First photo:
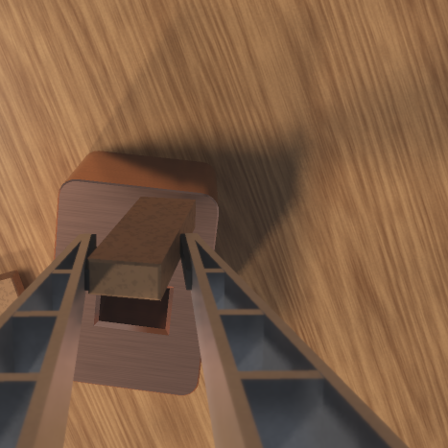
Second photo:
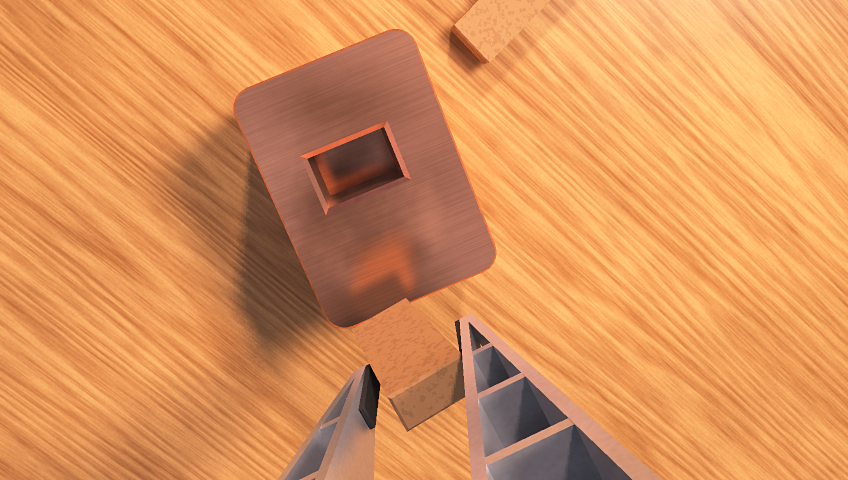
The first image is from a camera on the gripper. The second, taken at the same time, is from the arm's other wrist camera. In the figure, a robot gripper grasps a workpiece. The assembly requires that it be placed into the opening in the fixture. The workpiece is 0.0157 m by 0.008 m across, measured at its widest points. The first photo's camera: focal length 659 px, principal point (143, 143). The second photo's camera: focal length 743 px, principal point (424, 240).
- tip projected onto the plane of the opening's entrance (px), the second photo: (382, 309)
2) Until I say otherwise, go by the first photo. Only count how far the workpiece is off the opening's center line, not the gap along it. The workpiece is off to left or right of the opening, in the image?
Right
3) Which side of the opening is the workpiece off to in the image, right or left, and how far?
Right, 4.1 mm
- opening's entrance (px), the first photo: (133, 306)
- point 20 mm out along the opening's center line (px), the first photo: (126, 336)
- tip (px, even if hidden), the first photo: (168, 211)
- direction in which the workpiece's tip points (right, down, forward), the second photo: [-0.22, -0.12, 0.97]
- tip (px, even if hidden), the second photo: (385, 326)
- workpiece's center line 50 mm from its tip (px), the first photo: (125, 276)
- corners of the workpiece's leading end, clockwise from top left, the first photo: (143, 197), (193, 200), (193, 224), (143, 221)
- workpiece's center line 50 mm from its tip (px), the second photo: (431, 389)
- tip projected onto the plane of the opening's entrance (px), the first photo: (171, 195)
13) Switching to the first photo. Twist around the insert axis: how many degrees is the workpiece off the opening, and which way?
5°, counterclockwise
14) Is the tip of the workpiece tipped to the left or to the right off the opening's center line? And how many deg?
right, 7°
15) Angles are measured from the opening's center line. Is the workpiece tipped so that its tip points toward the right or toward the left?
Its tip points toward the right.
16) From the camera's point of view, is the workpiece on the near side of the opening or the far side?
The near side.
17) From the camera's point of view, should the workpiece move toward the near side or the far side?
Toward the far side.
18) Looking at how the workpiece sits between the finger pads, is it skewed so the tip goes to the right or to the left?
right
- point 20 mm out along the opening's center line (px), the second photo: (357, 174)
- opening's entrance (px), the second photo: (356, 168)
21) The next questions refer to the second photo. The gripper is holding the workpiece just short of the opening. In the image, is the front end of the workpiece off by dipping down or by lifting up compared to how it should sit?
down
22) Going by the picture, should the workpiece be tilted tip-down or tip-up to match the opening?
tip-up
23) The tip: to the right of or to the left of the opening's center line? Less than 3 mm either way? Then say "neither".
right
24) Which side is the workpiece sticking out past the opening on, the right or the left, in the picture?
right
